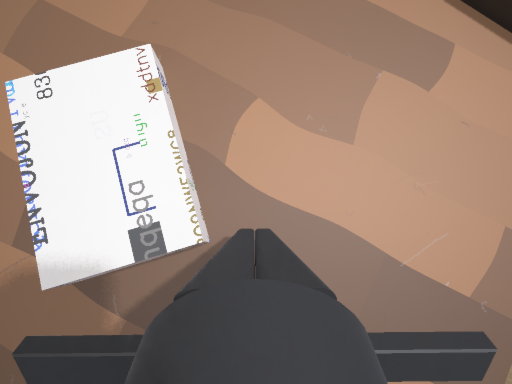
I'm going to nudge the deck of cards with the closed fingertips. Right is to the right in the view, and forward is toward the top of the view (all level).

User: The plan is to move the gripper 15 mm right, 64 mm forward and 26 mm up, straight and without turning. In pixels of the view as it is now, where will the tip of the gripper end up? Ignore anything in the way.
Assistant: [298, 63]

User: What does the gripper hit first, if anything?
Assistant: Nothing

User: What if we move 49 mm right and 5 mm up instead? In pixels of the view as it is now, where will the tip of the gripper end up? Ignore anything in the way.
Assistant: [382, 247]

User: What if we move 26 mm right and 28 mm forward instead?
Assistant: [318, 178]
